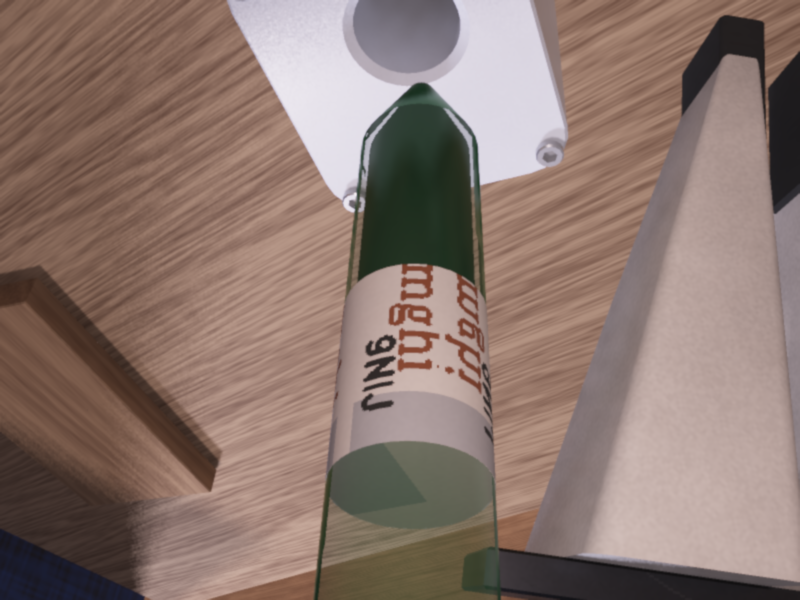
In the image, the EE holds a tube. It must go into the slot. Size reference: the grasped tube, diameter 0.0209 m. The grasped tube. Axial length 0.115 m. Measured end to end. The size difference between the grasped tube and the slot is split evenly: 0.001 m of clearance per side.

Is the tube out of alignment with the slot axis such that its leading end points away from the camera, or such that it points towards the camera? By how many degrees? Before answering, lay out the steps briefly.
If it were straight, the tube would be seen about 34° from end-on
It's seen about 33° from end-on
Its rear end leans 34 - 33 = 1° towards the camera, so its leading end points away from the camera
=> 1° away
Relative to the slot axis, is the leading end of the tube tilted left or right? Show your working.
Leading end at [421, 94]
50 mm back along its center line: [416, 279]
If it were straight, that would be at [403, 282]
The difference has a component of 12.1 px right
At about 6.55 px/mm, that's 12.1 / 6.55 = 1.8 mm
Its rear end leans asin(1.8 / 50) = 2° that way, so its leading end points left
=> Left
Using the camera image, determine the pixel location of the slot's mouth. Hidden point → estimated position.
[406, 31]
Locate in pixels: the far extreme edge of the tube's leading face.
[419, 105]
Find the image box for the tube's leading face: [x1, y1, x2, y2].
[407, 82, 434, 105]
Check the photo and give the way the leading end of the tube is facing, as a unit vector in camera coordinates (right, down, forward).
[0.03, -0.74, 0.68]
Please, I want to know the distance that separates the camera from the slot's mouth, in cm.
18.5 cm
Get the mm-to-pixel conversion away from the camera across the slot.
4.3
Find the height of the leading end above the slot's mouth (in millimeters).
22.6
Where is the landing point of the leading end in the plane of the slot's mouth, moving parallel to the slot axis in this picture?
[427, 32]
